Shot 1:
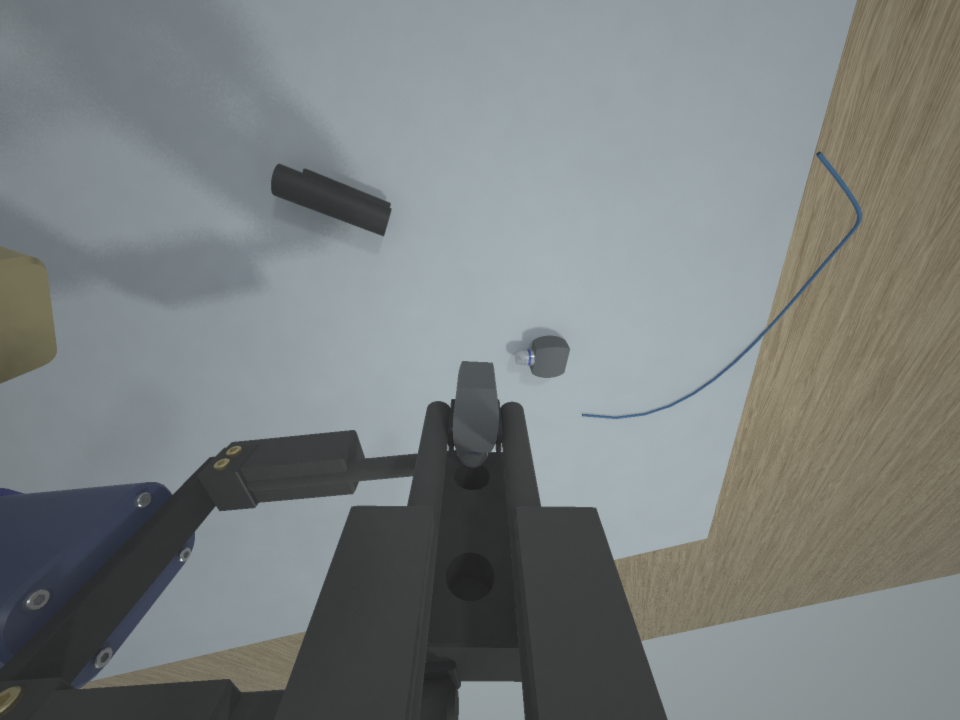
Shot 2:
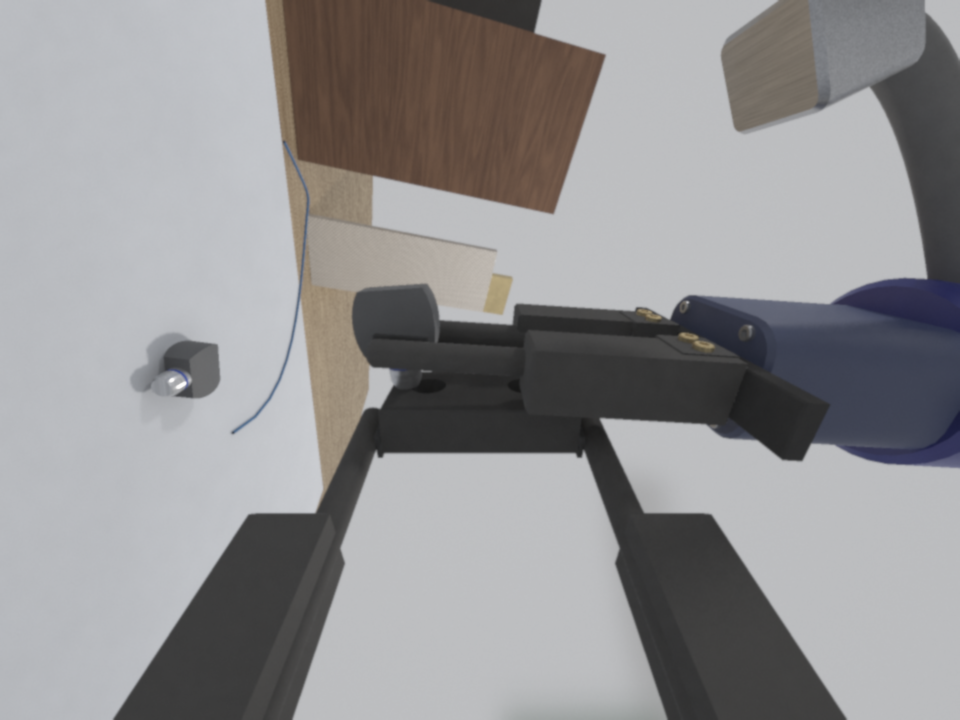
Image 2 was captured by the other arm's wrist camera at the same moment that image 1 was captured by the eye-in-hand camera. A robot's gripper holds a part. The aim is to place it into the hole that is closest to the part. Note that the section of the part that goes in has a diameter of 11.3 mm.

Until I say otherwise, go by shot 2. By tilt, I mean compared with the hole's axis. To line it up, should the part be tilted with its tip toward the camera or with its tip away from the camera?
Tilt it 2.0° with its tip away from the camera.
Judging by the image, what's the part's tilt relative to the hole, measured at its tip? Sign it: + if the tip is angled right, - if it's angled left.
3.5°
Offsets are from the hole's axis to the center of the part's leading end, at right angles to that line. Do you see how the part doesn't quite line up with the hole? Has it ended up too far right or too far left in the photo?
It's ended up too far left.
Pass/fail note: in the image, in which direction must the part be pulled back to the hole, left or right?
Right
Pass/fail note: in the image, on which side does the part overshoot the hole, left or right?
Left
